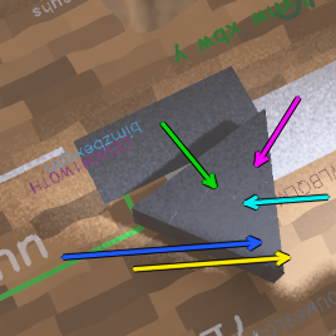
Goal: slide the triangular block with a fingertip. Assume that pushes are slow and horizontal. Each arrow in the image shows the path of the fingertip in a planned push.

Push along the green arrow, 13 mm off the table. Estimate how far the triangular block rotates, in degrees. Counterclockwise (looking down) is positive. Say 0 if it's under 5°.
0
